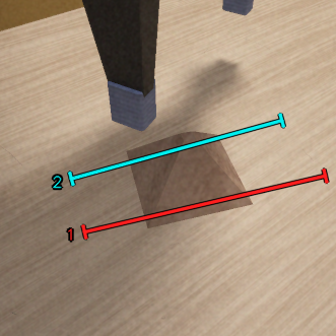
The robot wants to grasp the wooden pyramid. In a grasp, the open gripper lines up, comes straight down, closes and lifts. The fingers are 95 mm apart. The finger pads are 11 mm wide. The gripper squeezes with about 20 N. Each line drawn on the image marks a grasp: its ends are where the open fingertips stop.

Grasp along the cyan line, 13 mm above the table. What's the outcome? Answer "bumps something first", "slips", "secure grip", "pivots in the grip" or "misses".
slips
